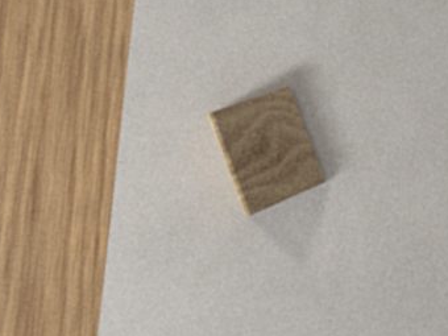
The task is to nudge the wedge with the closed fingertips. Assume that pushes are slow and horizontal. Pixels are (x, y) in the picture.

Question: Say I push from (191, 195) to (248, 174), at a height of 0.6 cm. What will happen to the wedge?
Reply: It slides, and turns counterclockwise by about 25° (seen from above).
